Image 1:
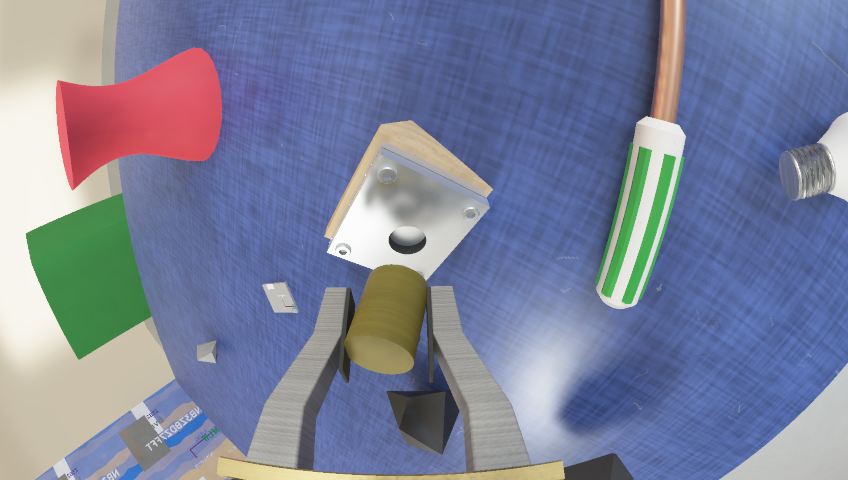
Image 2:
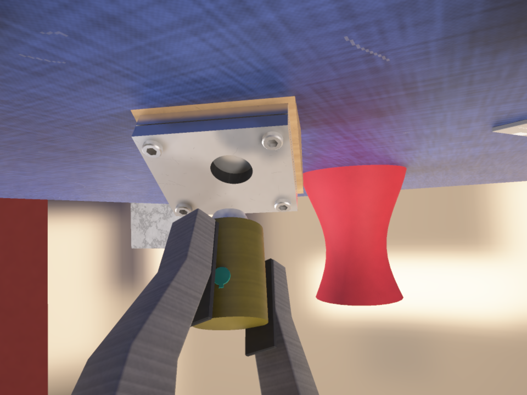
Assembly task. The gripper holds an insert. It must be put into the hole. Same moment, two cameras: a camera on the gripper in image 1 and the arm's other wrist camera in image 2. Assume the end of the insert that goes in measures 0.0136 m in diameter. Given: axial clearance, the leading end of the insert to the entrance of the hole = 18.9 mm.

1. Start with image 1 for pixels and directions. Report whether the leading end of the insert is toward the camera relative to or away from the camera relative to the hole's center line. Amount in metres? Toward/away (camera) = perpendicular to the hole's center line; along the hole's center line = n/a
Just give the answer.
0.0002 m toward
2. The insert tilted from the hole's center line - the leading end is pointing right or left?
Right
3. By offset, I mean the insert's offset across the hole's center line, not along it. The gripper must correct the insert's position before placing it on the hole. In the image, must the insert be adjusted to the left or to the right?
To the right
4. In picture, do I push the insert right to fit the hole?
Yes
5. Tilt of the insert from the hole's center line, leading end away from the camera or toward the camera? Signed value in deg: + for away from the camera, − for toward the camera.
+1.2
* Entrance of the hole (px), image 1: [407, 240]
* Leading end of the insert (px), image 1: [401, 275]
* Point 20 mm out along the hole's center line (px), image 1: [407, 277]
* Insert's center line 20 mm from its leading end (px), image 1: [389, 317]
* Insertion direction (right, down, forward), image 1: [-0.02, -0.69, 0.72]
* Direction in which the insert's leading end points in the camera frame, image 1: [0.17, -0.66, 0.73]
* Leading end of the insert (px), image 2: [229, 215]
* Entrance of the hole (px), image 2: [231, 170]
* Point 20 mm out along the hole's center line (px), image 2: [225, 214]
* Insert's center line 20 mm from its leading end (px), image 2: [229, 273]
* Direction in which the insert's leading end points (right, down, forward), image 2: [-0.05, -0.88, 0.47]
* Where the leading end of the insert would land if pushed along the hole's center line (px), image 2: [234, 173]
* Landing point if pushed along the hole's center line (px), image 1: [402, 240]
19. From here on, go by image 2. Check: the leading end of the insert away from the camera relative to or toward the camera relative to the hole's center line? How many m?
0.0016 m away
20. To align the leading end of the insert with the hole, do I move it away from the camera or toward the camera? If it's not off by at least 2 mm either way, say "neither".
neither
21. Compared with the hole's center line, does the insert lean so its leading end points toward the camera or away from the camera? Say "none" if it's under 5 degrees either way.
Toward
